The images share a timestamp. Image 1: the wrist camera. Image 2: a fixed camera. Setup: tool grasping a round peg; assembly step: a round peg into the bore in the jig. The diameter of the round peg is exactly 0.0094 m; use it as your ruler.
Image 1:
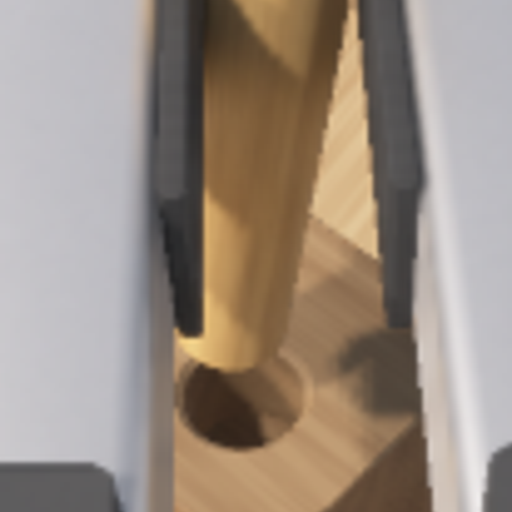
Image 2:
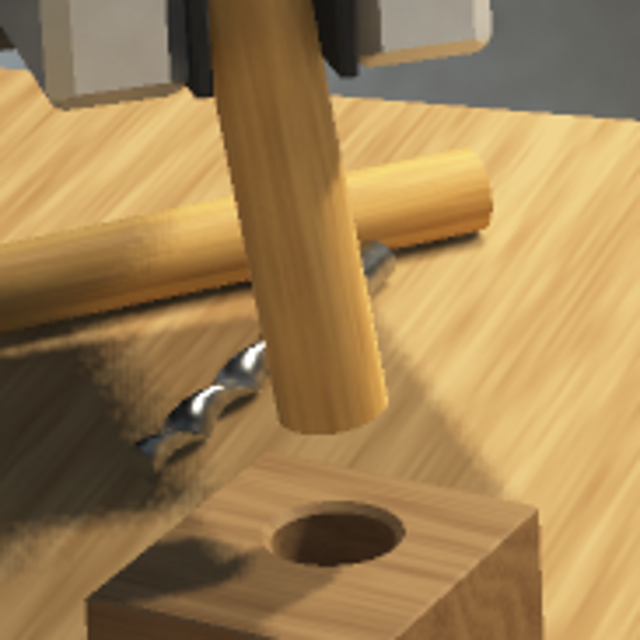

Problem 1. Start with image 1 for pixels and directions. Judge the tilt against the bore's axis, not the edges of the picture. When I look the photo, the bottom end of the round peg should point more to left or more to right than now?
right

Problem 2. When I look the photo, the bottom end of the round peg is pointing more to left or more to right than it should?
left
